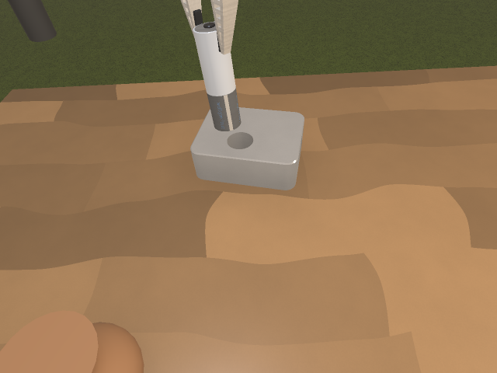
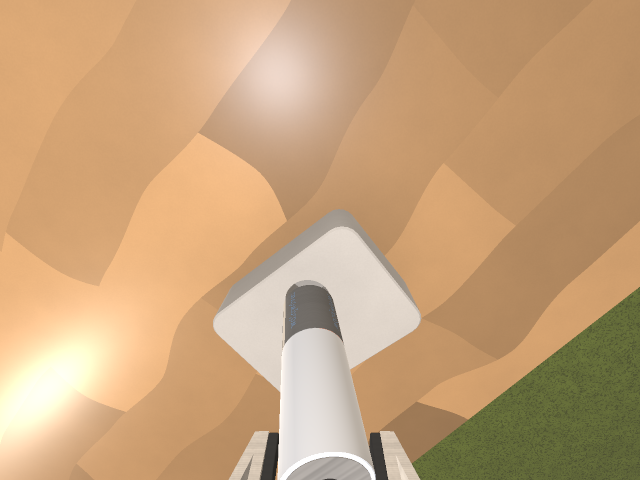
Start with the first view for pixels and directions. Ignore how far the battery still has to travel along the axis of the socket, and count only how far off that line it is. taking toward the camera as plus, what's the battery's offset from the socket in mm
+4.0 mm
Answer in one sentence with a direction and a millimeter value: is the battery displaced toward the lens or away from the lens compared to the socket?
It is displaced 4.0 mm toward the lens.
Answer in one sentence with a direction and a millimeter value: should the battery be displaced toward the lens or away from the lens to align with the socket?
It should be displaced 4.0 mm away from the lens.
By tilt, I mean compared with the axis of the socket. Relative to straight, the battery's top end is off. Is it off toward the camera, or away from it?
away
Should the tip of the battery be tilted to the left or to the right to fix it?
The tip should be tilted to the left.
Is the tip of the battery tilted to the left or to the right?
The tip is tilted to the right.
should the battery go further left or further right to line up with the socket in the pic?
further right
